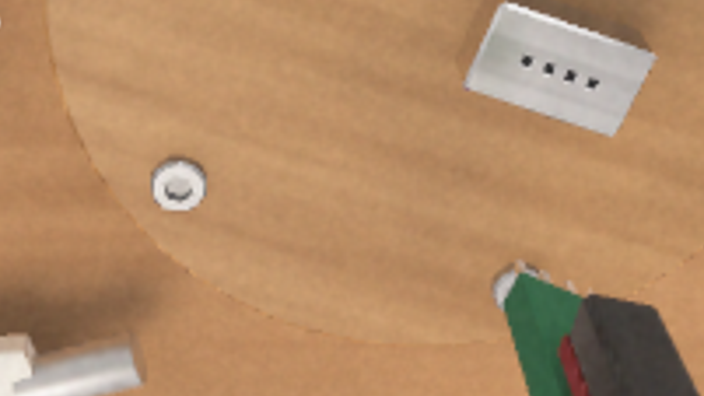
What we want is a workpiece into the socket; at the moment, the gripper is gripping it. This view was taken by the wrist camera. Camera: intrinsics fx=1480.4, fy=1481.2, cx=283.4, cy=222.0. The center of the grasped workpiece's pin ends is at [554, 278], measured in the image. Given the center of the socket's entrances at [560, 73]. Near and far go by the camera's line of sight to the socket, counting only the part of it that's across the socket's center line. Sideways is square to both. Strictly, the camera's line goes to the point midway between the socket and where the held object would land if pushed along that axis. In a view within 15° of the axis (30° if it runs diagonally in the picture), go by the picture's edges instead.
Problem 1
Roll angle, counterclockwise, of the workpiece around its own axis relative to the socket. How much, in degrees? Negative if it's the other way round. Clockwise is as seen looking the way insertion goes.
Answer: -3

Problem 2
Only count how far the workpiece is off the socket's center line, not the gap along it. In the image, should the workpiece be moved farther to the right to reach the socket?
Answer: Yes

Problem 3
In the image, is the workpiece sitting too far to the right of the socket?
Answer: No

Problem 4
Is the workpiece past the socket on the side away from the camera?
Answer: Yes

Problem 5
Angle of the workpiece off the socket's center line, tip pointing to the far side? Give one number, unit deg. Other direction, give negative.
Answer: 6

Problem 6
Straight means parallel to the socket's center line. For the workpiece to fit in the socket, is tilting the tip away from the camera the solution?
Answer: No
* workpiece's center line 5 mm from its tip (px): [563, 303]
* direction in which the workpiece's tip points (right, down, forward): [0.00, -0.41, 0.91]
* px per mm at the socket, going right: 9.9
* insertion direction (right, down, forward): [-0.04, -0.49, 0.87]
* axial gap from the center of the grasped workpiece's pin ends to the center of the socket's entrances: 22.3 mm
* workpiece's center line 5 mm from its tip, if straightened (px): [565, 307]
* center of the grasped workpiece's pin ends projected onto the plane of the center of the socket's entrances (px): [514, 169]
